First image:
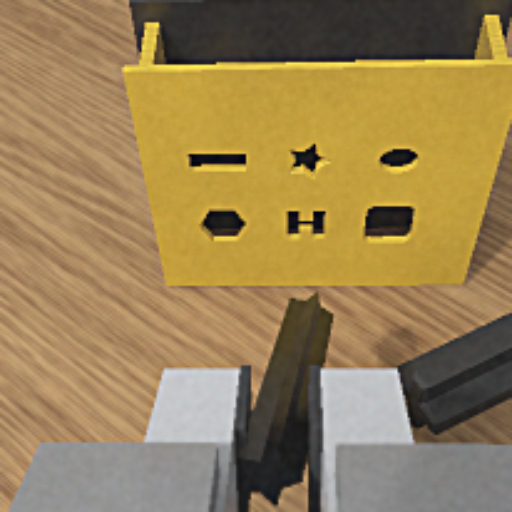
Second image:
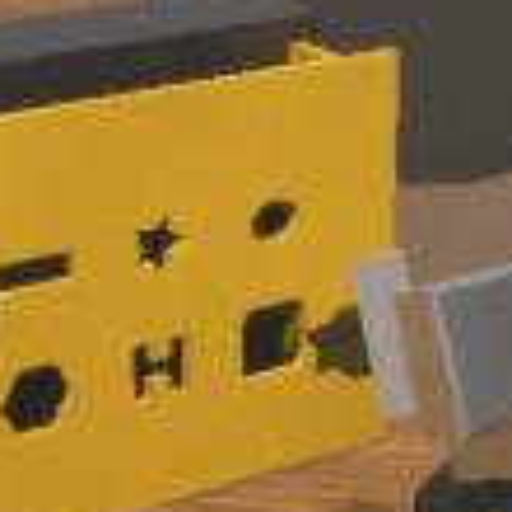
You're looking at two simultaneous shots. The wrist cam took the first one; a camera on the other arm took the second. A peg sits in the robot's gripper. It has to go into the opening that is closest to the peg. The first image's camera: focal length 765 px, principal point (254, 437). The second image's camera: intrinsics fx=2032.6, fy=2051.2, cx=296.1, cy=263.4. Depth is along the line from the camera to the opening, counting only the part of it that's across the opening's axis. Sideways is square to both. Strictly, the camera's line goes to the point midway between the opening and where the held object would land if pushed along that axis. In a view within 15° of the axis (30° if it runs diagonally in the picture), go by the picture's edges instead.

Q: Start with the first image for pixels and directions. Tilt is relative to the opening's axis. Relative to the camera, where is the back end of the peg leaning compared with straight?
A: Toward the camera
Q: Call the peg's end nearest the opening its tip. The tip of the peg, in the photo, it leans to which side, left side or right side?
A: right
